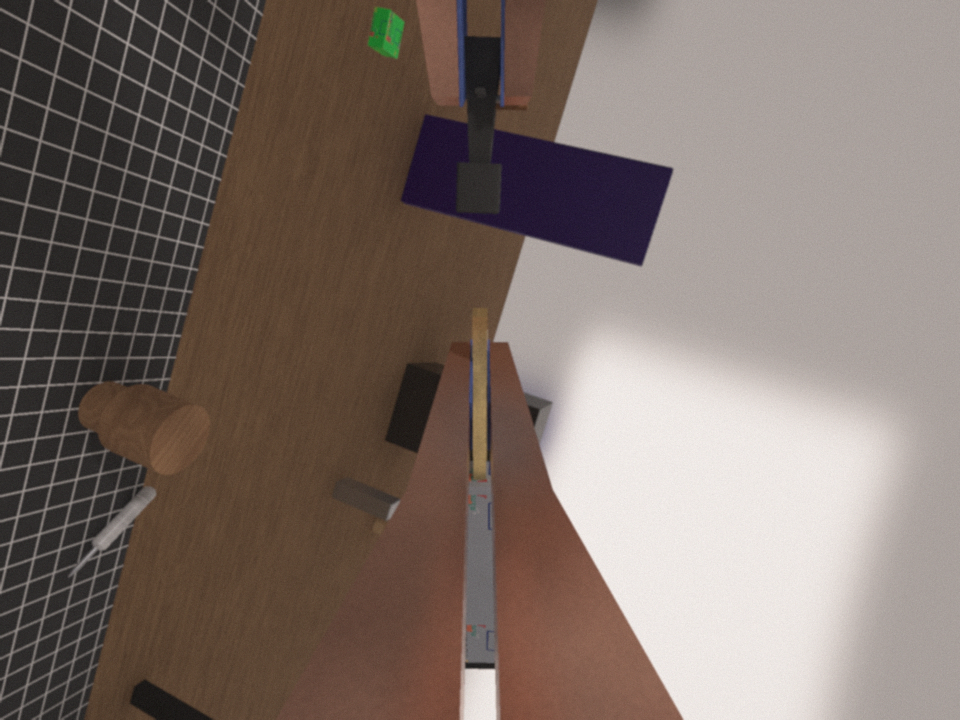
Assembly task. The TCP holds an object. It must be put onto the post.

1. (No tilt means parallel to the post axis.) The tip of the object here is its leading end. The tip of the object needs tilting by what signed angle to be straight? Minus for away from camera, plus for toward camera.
-13°
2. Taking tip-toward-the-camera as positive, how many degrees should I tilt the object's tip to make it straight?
-13 degrees
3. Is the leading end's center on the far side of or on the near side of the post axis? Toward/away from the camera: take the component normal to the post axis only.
Near side
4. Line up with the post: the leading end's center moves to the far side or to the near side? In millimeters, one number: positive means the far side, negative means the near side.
11.2
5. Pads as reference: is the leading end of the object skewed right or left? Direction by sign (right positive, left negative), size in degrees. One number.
-2
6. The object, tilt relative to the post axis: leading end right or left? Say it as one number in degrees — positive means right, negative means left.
-2
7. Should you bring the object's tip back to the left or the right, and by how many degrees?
The right, 2°
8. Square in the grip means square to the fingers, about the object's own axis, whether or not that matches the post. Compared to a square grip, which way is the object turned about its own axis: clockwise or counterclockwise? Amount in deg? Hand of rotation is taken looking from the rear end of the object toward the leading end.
0°
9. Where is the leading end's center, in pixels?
(478, 212)
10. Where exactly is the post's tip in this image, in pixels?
(480, 312)
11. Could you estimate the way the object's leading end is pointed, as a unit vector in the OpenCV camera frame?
[-0.04, 0.96, 0.29]
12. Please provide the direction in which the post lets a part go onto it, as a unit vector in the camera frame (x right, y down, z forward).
[0.00, 0.87, 0.49]
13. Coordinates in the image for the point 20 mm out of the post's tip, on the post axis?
(480, 236)
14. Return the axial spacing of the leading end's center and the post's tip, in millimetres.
28.8
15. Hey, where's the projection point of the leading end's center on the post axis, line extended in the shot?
(480, 199)
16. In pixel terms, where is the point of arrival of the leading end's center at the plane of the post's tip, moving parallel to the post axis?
(478, 331)
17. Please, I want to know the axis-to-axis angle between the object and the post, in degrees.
13
